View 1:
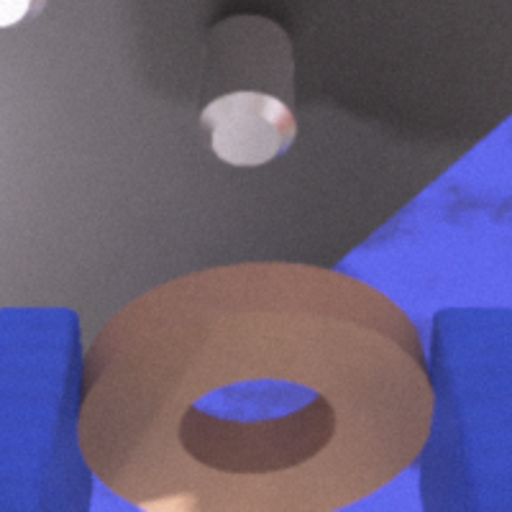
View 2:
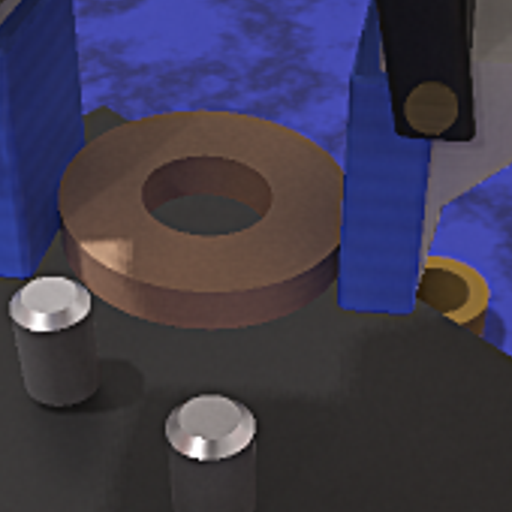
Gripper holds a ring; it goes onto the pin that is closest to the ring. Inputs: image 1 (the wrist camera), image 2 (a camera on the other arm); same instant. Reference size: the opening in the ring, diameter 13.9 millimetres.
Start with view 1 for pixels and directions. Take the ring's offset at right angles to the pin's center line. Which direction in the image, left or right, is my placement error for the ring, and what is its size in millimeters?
Right, 1 mm

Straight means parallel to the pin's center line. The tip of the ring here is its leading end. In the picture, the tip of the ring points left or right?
left

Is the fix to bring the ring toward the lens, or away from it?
Toward the lens, 1 mm.

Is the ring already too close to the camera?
No
